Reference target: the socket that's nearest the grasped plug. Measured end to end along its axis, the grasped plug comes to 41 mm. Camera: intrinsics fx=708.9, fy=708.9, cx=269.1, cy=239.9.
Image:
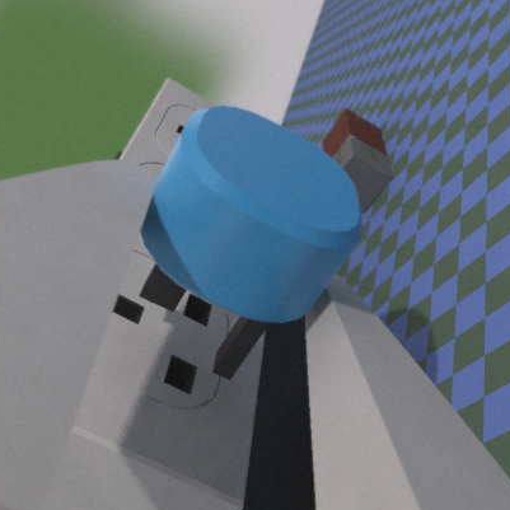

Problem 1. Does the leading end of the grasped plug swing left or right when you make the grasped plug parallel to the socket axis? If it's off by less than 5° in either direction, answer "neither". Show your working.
Leading end at (189, 314)
30 mm back along its center line: (254, 209)
If it were straight, that would be at (260, 212)
The difference has a component of 7.1 px left
At about 5.17 px/mm, that's 7.1 / 5.17 = 1.4 mm
Its tail end leans asin(1.4 / 30) = 3° that way, so its leading end points right
Answer: neither
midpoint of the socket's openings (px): (151, 320)
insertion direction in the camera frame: [-0.51, 0.71, 0.48]
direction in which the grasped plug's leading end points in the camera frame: [-0.47, 0.73, 0.49]
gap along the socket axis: 6.5 mm
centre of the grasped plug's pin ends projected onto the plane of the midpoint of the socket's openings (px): (175, 334)
